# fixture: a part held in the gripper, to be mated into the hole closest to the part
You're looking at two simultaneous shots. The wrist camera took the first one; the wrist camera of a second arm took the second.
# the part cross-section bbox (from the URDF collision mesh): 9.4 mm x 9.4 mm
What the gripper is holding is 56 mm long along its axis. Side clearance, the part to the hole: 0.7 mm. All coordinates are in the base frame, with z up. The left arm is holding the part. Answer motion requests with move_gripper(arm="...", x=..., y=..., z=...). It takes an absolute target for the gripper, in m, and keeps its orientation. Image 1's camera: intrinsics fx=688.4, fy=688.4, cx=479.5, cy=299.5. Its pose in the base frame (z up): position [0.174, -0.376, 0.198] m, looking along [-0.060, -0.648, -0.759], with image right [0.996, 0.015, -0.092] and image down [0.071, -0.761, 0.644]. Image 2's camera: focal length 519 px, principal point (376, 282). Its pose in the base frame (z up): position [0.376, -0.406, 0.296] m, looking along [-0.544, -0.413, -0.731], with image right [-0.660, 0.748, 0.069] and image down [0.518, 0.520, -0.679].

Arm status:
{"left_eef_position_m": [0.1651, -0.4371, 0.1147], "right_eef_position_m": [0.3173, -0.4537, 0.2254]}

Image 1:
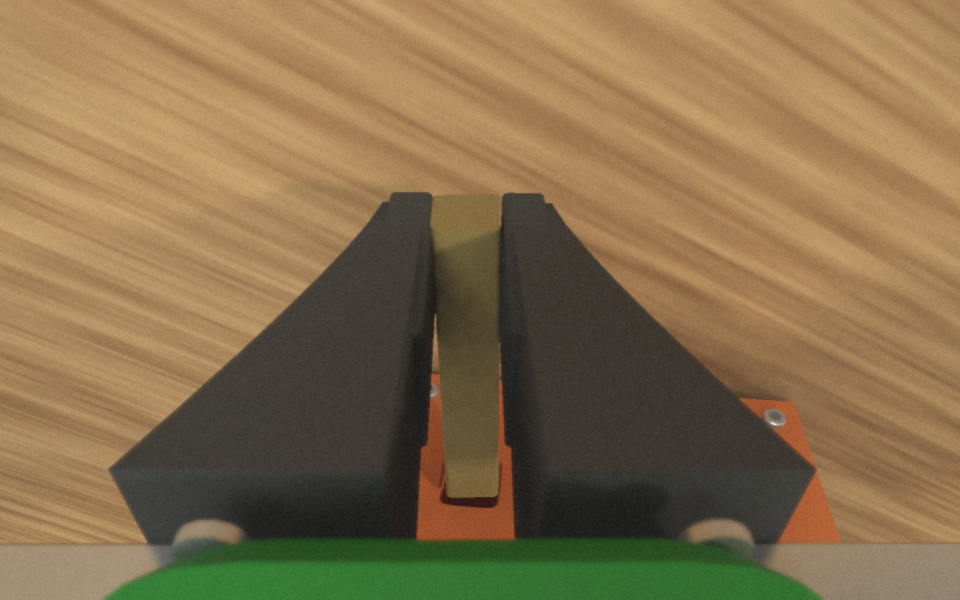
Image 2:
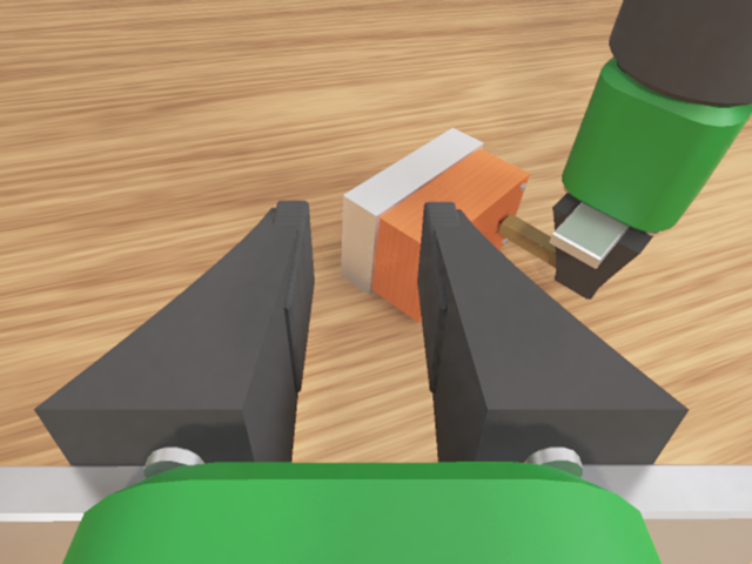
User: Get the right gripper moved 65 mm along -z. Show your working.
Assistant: Now at [0.3173, -0.4537, 0.2254]
Move by [0.0000, 0.0000, -0.0650]
x: 0.3173 + 0.0000 = 0.3173
y: -0.4537 + 0.0000 = -0.4537
z: 0.2254 - 0.0650 = 0.1604
=> move_gripper(arm="right", x=0.3173, y=-0.4537, z=0.1604)
